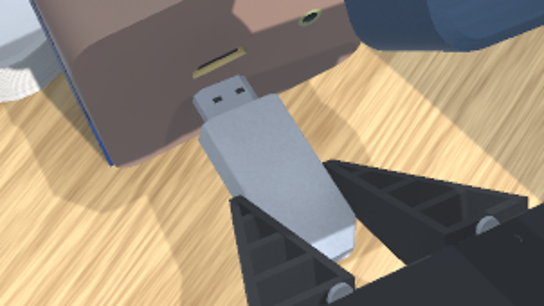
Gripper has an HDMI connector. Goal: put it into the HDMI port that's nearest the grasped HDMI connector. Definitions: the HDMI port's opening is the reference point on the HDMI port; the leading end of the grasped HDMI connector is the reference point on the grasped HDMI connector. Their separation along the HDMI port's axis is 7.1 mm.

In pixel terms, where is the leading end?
[218, 86]

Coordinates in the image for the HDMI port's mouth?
[219, 61]

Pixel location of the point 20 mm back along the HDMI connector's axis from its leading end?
[260, 152]

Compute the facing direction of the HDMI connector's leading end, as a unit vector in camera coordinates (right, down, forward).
[-0.52, -0.78, 0.35]

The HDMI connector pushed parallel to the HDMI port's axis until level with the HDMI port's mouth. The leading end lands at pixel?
[205, 62]

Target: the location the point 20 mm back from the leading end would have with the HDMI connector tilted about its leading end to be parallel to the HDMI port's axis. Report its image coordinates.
[257, 153]

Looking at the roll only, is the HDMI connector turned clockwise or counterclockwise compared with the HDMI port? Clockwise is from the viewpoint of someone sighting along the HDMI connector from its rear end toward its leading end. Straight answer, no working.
clockwise

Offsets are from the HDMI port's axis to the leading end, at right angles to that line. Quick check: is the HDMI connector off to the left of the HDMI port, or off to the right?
It's off to the left.

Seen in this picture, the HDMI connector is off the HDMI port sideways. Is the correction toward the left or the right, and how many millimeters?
Toward the right, 3.1 mm

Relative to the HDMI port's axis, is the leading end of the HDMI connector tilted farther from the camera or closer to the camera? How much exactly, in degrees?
0 deg

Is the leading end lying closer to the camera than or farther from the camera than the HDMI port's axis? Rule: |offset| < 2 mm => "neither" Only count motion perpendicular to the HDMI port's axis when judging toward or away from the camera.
closer

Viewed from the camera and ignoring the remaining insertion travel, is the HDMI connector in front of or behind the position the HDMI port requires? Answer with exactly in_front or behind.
in_front

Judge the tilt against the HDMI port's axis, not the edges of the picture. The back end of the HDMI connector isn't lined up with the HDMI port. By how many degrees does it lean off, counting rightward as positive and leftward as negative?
+2°
